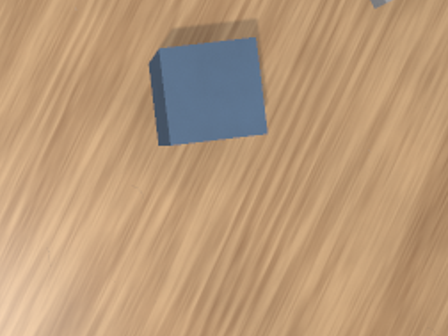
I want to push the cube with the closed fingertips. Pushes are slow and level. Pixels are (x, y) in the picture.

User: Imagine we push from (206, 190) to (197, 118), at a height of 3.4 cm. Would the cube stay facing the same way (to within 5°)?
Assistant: No.
